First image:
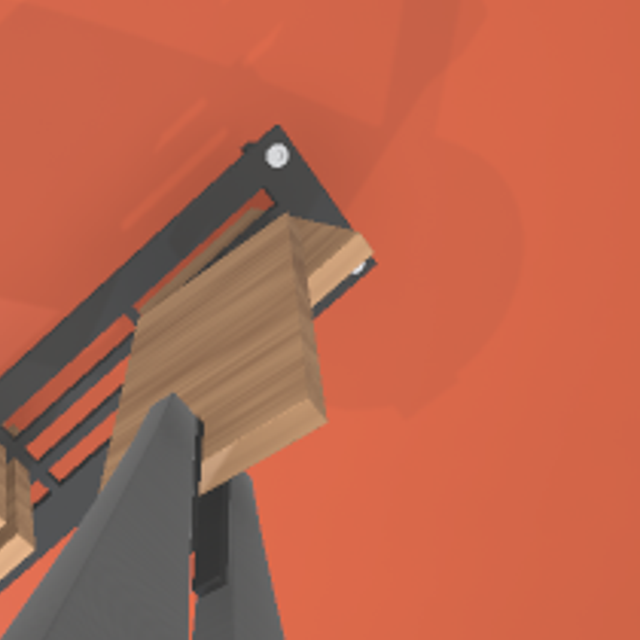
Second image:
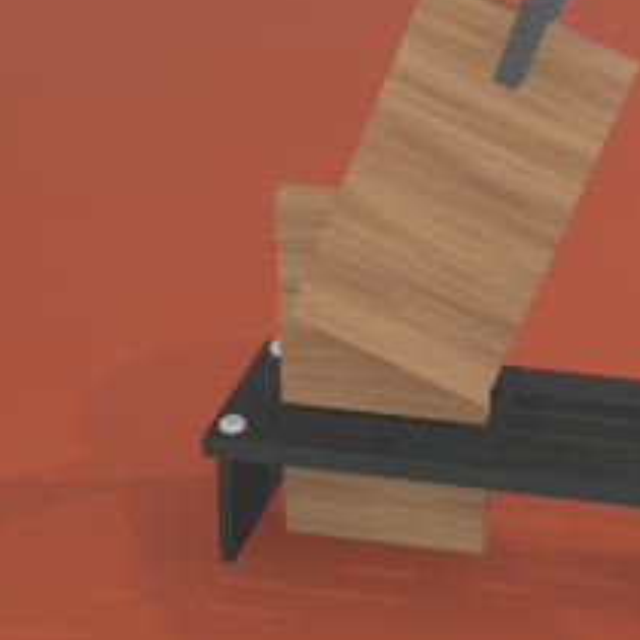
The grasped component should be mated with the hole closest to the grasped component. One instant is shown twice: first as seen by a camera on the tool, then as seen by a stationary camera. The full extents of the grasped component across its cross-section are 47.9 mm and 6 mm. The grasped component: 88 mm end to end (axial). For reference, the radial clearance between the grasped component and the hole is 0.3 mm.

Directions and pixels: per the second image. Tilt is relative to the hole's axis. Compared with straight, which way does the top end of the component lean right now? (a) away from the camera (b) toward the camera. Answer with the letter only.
b
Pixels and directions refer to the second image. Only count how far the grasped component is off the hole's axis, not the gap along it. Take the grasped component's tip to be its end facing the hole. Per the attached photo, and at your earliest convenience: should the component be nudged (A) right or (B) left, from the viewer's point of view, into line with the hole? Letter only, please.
B
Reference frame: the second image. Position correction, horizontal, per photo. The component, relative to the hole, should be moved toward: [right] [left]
Left
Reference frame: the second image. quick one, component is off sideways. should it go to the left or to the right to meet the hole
to the left
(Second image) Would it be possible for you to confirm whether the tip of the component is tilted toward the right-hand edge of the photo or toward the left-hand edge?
It is tilted toward the left-hand edge.
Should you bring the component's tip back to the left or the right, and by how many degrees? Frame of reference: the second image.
The right, 21°
